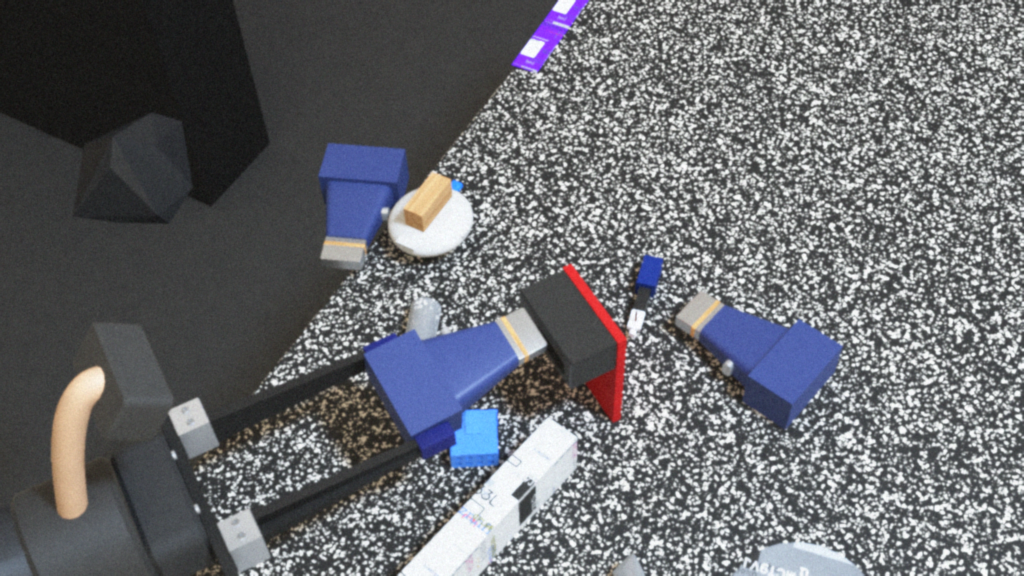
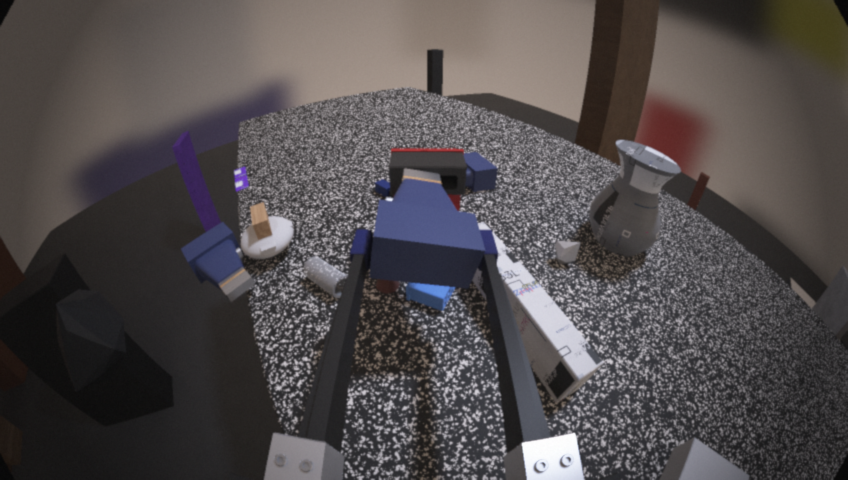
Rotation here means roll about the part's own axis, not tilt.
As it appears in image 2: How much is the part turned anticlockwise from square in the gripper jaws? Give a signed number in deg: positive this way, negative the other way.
-11.2
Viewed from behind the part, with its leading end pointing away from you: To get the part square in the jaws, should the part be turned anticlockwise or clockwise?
Anticlockwise
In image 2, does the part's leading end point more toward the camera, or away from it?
Away
